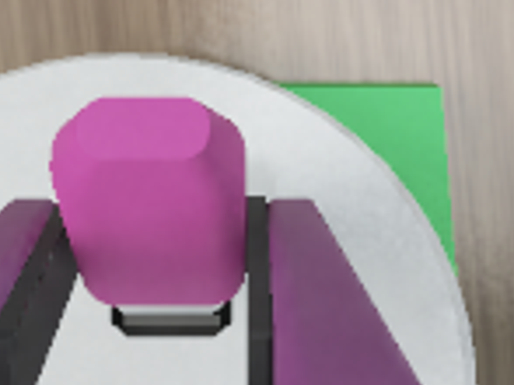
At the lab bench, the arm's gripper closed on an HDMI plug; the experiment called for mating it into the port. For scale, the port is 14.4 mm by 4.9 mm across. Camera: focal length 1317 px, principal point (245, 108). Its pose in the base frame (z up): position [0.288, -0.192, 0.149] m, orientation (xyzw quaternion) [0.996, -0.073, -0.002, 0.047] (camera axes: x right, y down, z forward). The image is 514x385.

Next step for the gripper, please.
It's lined up and straight, so guide it straight in.
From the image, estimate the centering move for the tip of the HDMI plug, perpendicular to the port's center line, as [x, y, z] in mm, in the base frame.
[0.0, -0.1, 0.1]
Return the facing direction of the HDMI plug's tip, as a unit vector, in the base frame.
[-0.08, -0.54, -0.84]
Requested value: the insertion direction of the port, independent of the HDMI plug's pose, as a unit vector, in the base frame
[-0.08, -0.54, -0.84]
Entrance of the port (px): (171, 317)
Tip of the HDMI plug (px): (168, 295)
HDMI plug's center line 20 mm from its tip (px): (158, 225)
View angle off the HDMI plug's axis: 20.1 deg
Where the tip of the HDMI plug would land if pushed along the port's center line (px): (171, 316)
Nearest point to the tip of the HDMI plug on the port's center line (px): (168, 296)
